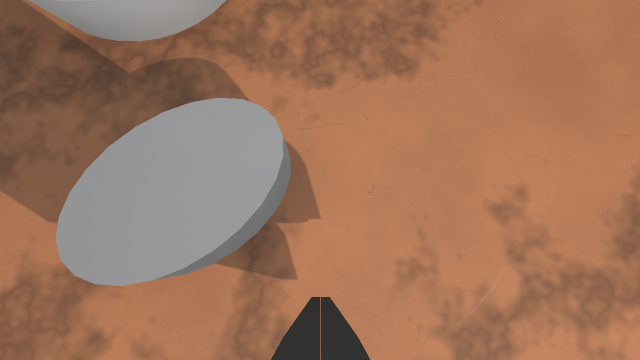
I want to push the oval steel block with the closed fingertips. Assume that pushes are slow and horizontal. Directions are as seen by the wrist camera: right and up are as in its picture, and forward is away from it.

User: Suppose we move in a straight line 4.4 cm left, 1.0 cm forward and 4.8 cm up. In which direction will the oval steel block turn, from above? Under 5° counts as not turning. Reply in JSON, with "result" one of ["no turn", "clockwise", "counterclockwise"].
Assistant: {"result": "counterclockwise"}

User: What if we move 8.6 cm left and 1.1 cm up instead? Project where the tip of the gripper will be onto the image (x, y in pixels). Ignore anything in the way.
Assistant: [96, 283]

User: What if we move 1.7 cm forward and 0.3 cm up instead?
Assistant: [320, 286]

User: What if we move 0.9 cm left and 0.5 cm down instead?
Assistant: [298, 324]
